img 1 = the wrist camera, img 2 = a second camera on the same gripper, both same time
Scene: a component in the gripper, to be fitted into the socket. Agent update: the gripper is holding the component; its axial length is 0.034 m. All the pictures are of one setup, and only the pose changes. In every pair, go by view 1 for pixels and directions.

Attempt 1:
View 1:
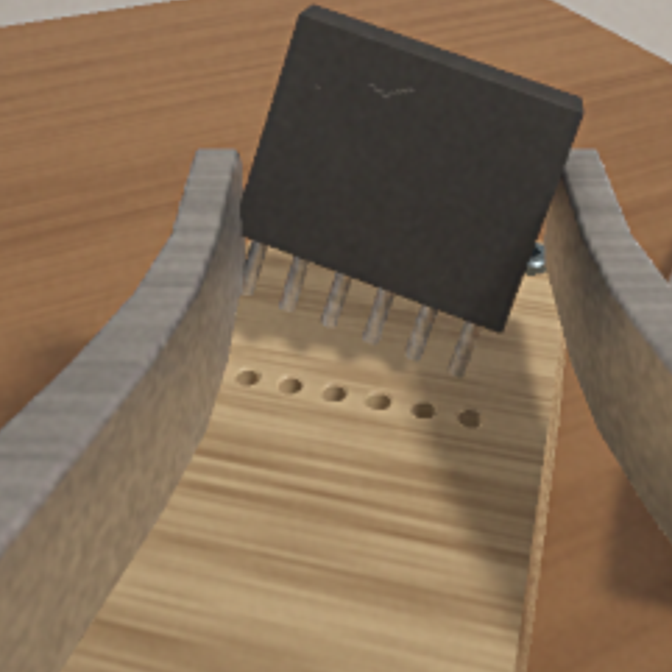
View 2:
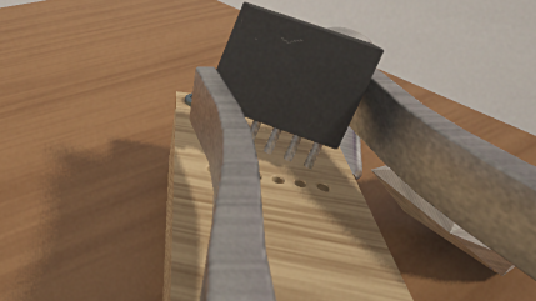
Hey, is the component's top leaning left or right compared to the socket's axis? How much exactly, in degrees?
Right, 17 degrees
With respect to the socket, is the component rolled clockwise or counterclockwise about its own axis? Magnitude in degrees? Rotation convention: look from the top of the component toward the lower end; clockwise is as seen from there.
Counterclockwise, 3 degrees
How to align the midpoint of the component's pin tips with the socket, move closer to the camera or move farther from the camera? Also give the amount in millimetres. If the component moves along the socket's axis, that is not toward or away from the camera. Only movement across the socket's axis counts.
Closer, 5.2 mm
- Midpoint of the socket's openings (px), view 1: [356, 396]

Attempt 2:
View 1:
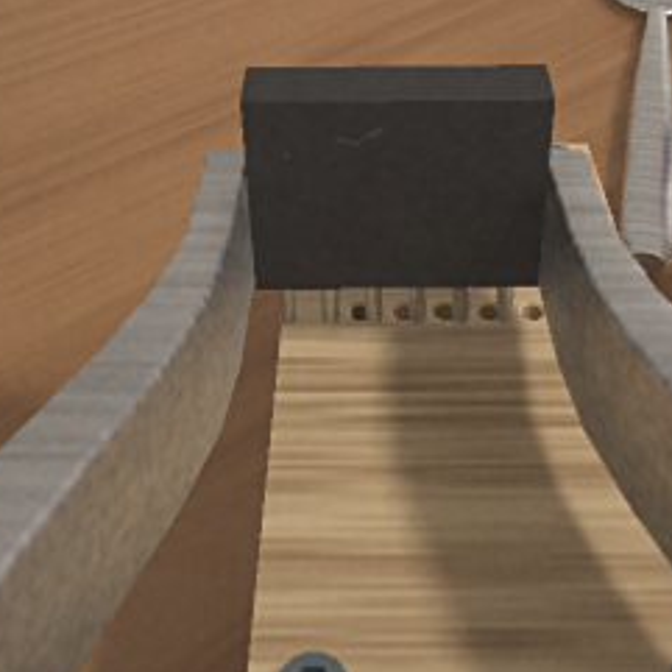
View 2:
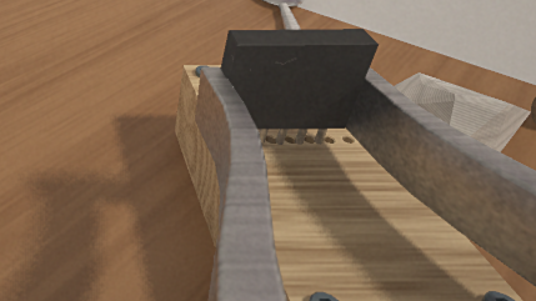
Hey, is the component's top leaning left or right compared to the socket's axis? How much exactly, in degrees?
0 degrees
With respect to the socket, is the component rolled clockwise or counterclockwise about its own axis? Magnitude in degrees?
0 degrees
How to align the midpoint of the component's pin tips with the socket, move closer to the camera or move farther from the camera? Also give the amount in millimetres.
Farther, 2.0 mm
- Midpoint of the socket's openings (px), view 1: [467, 311]

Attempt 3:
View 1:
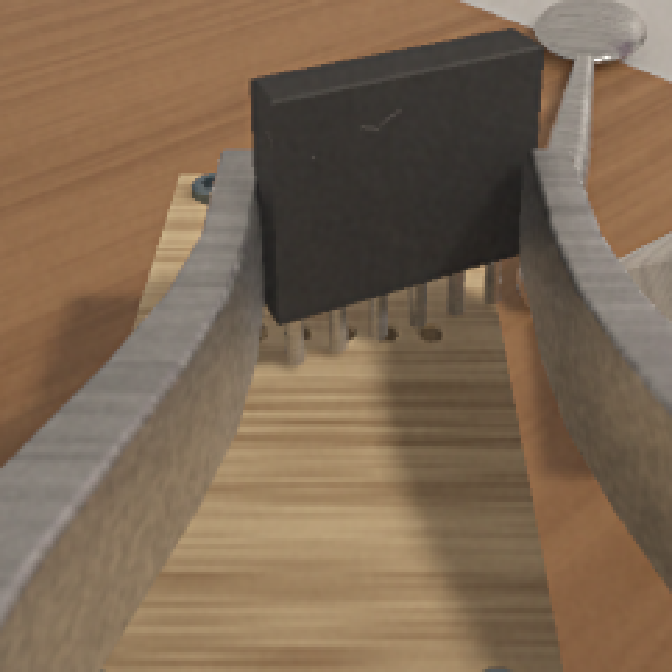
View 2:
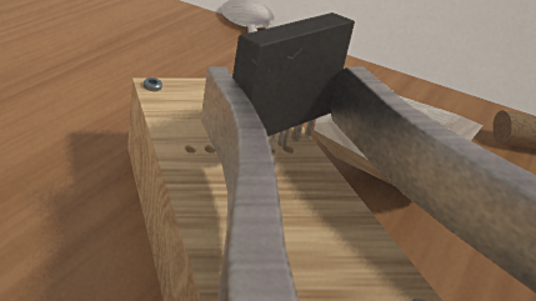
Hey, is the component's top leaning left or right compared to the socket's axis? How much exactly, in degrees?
0 degrees
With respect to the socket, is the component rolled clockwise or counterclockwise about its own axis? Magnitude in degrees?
Counterclockwise, 26 degrees
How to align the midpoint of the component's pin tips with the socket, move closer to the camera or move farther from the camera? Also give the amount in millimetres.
Farther, 0.2 mm
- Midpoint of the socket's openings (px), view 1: [321, 332]

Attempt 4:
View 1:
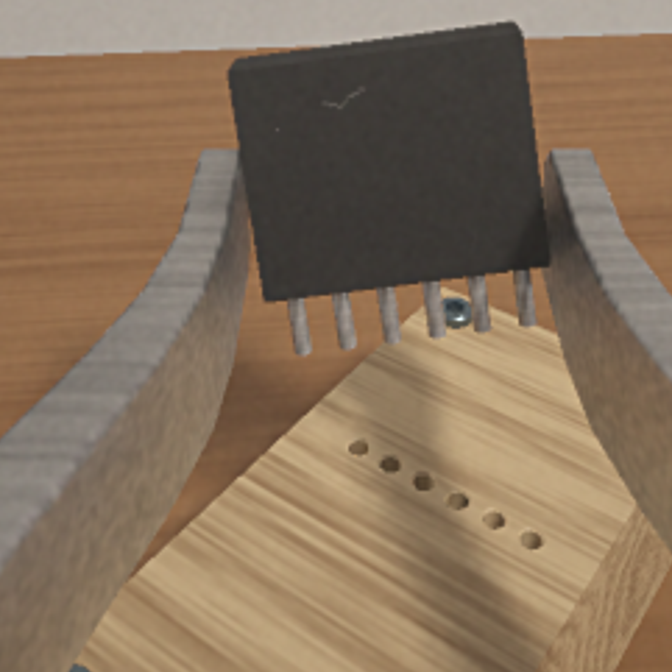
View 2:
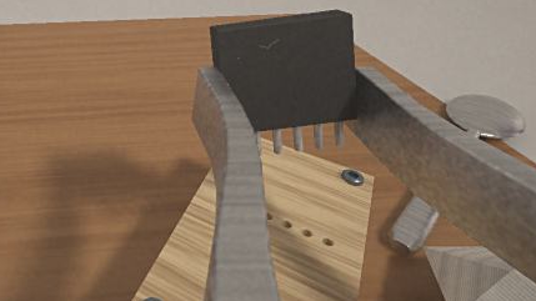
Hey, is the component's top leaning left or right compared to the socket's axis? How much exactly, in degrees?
Left, 9 degrees
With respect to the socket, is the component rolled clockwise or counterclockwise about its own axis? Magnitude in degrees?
Counterclockwise, 36 degrees
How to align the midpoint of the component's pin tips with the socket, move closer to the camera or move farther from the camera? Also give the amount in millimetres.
Farther, 5.3 mm
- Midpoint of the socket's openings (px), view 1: [440, 490]
